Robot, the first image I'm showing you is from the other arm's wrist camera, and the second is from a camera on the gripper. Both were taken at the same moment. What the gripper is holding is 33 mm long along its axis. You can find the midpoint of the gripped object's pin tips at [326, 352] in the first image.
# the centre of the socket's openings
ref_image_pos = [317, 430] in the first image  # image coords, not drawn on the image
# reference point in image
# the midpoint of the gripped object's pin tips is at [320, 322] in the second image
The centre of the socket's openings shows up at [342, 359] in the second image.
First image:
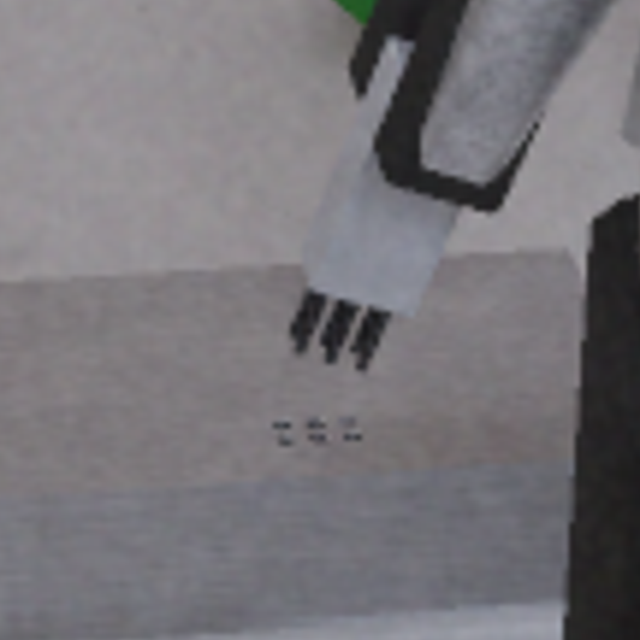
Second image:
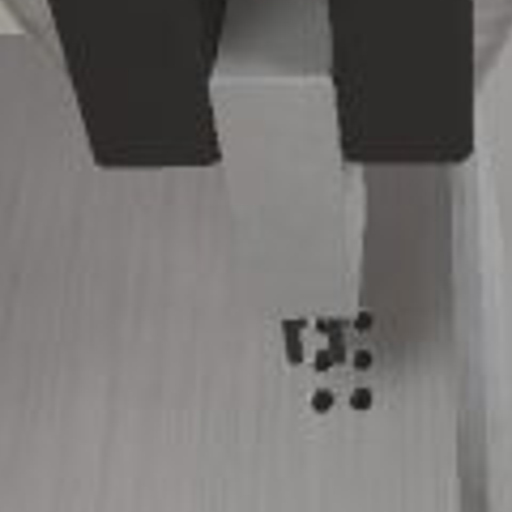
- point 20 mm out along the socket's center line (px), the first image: [319, 256]
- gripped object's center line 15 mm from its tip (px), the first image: [380, 229]
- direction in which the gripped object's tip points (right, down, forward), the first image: [-0.35, 0.73, 0.58]
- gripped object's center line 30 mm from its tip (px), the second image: [284, 59]
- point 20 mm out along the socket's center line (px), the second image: [298, 294]
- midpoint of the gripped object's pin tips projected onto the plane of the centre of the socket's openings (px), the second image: [338, 348]
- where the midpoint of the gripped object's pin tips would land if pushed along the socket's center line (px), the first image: [326, 428]
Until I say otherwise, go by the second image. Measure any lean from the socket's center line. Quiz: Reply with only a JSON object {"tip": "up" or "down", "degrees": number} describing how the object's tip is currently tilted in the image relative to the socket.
{"tip": "down", "degrees": 20.3}
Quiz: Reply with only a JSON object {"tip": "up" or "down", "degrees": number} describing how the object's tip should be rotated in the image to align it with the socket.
{"tip": "up", "degrees": 20.3}
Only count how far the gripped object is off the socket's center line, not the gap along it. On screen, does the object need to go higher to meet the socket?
No
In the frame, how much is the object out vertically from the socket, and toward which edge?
1 mm, toward the top edge
